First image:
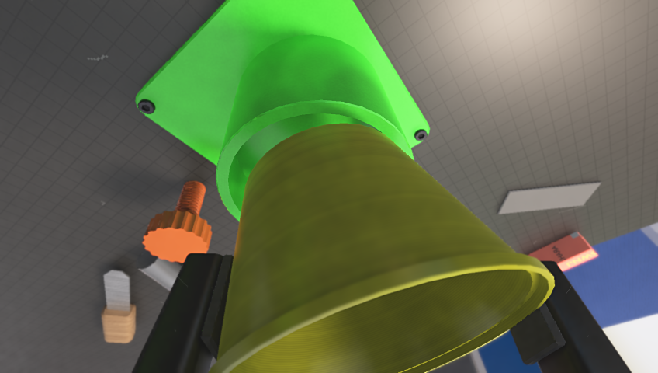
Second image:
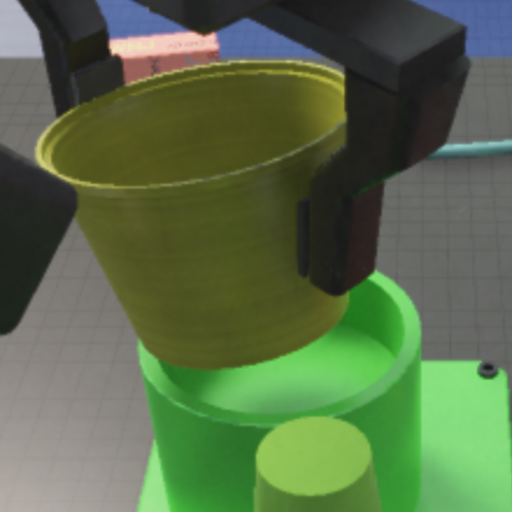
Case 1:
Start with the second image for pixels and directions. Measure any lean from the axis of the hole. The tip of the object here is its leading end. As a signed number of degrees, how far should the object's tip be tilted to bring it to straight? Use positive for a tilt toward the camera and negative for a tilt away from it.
-8°
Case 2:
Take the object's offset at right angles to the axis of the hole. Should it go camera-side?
No.
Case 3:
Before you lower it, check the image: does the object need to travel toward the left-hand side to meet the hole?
No
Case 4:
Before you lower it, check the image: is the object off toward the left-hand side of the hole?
Yes
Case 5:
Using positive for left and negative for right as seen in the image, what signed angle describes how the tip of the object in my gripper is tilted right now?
-6°
